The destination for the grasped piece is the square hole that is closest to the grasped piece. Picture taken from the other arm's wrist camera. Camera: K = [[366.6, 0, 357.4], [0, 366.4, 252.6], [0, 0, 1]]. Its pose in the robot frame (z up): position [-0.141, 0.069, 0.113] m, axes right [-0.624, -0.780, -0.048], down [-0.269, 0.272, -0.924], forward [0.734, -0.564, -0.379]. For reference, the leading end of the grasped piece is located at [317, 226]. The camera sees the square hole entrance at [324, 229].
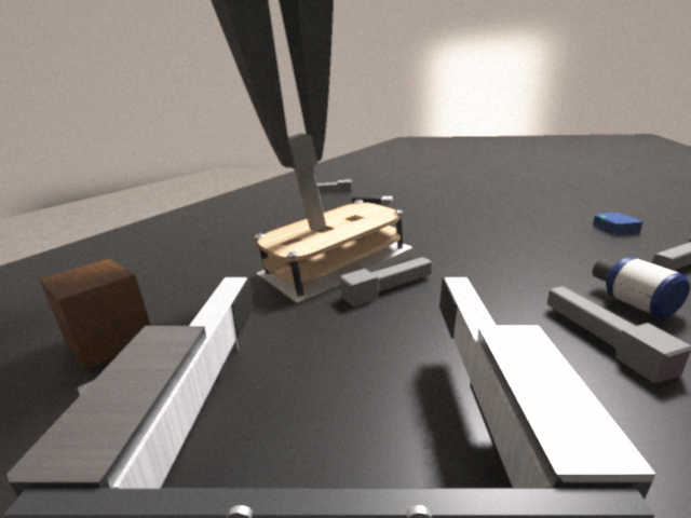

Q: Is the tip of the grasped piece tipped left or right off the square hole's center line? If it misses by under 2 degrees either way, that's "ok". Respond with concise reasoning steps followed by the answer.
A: Tip at [317, 226]
50 mm back along its center line: [300, 156]
If it were straight, that would be at [305, 155]
The difference has a component of 5.3 px left
At about 1.56 px/mm, that's 5.3 / 1.56 = 3.4 mm
Its back end leans asin(3.4 / 50) = 4° that way, so its tip points right
Final answer: Right
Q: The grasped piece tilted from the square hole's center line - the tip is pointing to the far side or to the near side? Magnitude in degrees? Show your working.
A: If it were straight, the grasped piece would be seen about 70° from end-on
It's seen about 68° from end-on
Its back end leans 70 - 68 = 2° to the near side, so its tip points to the far side
Final answer: 2 degrees to the far side
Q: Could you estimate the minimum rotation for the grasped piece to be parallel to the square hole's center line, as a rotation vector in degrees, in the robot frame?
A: [4, 0, 0]
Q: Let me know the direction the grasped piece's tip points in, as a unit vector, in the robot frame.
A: [0.00, -0.16, -0.99]
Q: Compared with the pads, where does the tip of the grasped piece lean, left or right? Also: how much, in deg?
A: 4 degrees right
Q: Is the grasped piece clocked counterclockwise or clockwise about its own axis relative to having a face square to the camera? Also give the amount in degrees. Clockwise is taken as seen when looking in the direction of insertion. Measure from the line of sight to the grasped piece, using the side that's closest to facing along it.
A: Unclear from this view: probably between 6 degrees counterclockwise and 40 degrees counterclockwise. I'd look again from closer, or from another side.
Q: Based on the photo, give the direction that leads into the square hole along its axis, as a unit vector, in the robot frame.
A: [0.00, -0.08, -1.00]
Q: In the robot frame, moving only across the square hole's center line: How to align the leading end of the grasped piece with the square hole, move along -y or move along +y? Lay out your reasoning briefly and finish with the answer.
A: Move right ≈ 4.3 mm, along [-0.51, -0.86, 0.07]
Move to the far side ≈ -1.1 mm, along [0.86, -0.50, 0.04]
y: 4.3 × -0.86 + -1.1 × -0.5 = -3.1 mm
Final answer: -y
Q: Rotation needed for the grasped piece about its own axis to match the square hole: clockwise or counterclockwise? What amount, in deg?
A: Can't tell exactly from this view: probably between 1 degree clockwise and 33 degrees counterclockwise. A closer look or another angle would help.
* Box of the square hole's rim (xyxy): [312, 225, 336, 234]
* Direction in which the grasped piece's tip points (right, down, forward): [0.17, 0.87, 0.46]
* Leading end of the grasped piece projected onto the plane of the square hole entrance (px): [318, 229]
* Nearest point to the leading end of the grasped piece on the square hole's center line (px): [324, 226]
